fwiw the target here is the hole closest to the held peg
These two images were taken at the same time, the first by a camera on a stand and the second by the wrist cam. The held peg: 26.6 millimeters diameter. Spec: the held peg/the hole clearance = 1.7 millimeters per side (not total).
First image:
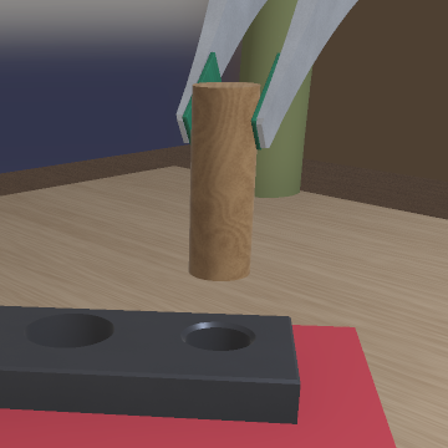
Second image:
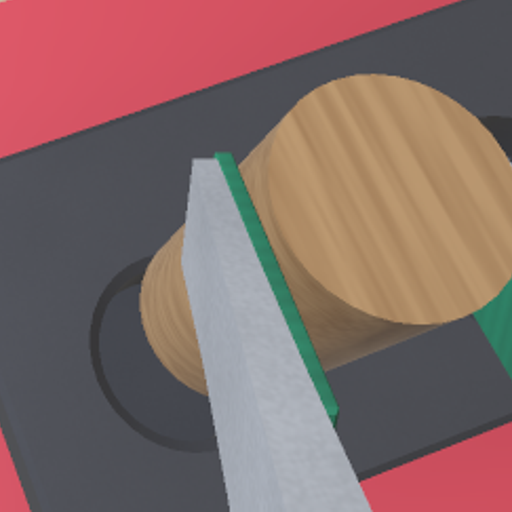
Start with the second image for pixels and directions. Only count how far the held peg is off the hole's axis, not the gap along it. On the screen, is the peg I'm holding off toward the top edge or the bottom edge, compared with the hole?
top
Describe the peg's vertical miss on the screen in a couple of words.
Too far up
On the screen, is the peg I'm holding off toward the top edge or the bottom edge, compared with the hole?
top
